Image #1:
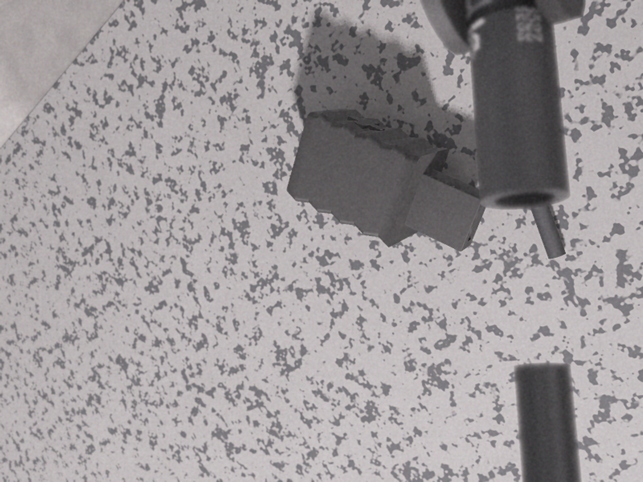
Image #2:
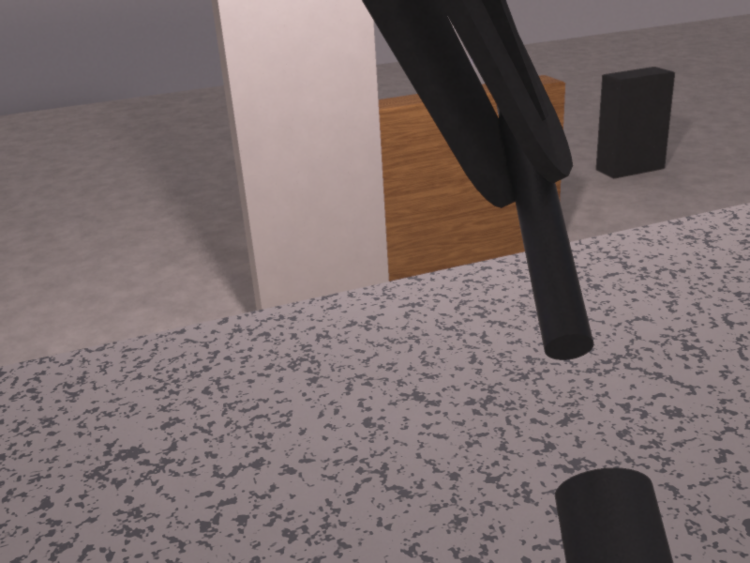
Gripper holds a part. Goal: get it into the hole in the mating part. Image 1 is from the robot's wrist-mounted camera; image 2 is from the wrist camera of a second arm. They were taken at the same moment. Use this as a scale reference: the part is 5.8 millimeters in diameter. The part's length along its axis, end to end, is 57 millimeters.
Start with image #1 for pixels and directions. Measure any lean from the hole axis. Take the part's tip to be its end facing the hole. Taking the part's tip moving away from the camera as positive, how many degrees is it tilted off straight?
7°

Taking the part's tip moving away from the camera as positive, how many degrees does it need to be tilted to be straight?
-7°

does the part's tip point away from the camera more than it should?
yes
